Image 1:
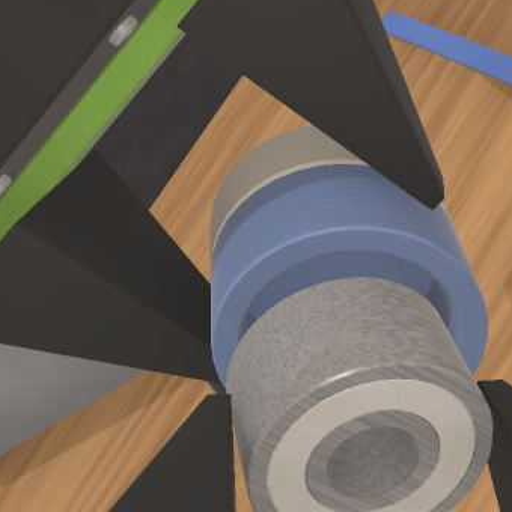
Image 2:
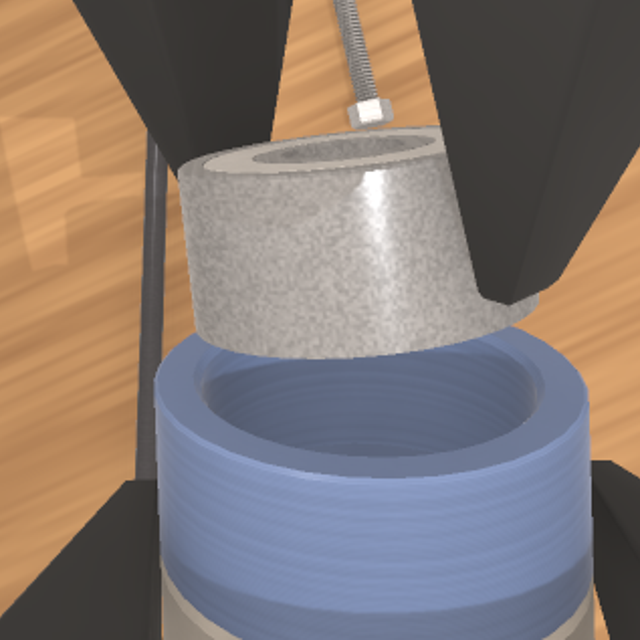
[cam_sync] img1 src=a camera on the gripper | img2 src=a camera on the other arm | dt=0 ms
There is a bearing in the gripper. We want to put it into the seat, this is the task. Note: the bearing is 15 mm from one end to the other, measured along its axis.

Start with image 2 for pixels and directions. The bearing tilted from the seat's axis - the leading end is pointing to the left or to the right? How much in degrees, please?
6° right
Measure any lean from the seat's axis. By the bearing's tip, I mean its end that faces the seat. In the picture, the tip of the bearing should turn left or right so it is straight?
left
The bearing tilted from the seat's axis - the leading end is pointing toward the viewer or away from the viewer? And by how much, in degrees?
7° toward
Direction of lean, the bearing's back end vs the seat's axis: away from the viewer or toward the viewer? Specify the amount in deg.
7° away
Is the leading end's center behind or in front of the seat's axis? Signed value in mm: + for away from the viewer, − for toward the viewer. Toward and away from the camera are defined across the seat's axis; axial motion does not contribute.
-4.2
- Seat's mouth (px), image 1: [350, 342]
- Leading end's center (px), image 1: [338, 369]
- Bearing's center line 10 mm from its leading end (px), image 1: [360, 427]
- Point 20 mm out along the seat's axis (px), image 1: [372, 455]
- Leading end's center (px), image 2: [363, 307]
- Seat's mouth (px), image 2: [365, 372]
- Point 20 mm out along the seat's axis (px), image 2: [359, 177]
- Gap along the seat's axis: 8.3 mm
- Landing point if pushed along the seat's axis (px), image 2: [366, 391]
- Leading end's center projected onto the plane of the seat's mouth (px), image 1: [331, 327]
